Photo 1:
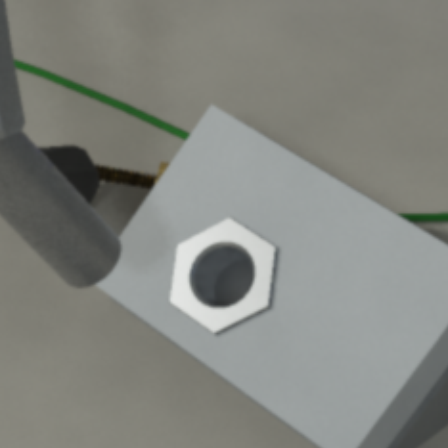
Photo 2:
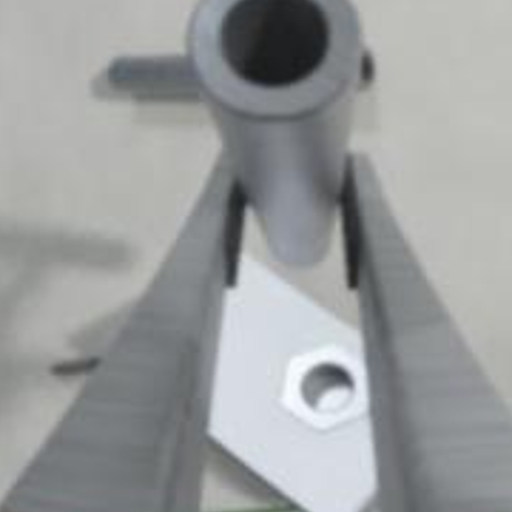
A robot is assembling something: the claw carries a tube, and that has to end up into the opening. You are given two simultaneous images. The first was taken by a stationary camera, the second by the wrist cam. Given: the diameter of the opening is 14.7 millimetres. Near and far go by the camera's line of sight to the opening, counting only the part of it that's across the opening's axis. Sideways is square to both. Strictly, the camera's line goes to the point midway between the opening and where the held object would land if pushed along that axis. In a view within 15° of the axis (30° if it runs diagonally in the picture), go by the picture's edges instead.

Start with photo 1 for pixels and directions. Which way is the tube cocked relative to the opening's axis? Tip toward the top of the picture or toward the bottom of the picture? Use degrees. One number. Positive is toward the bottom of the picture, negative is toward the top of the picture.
11
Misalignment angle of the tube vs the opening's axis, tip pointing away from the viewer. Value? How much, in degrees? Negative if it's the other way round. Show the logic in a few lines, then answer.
If it were straight, the tube would be seen about 30° from end-on
It's seen about 45° from end-on
Its back end leans 45 - 30 = 15° away from the viewer, so its tip points toward the viewer
Answer: -15
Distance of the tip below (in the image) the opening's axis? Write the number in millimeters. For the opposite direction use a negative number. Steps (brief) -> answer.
Tip at [90, 258], opening at [221, 274]
Gap along the axis ≈ 72.8 mm
Pushed straight in, it lands at [222, 334]
Its miss has a component of 50.2 px toward the bottom of the picture
Scale that way ≈ 4.26 px/mm
Offset = 50.2 / 4.26 = 11.8 mm
Answer: 11.8
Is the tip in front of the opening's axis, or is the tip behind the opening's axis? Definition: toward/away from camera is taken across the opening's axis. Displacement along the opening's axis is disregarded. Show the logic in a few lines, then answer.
Photo 1: tip at [90, 258], opening at [221, 274]
Photo 2: tip at [300, 237], opening at [327, 386]
Let g be the gap along the axis, d the offset away from photo 1's camera, and s the offset downward in photo 1
s ≈ 11.8 mm
In photo 1 it looks 23.3 mm out along the axis: 0.43 g + 0.9 d - 0.03 s = 23.3
In photo 2 it looks 32.7 mm out along the axis: 0.26 g - 0.77 d + 0.59 s = 32.7
Solving: g = 73.2 mm, d = -8.7 mm
Answer: in front
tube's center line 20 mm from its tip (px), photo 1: [39, 204]
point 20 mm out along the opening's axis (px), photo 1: [189, 253]
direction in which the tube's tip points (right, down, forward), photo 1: [0.60, 0.49, 0.63]
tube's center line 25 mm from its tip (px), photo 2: [297, 217]
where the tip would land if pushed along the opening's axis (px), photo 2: [326, 341]
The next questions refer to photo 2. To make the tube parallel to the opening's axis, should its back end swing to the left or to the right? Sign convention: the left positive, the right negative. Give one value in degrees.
0
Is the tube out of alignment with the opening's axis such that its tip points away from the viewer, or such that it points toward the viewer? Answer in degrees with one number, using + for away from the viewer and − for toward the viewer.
19
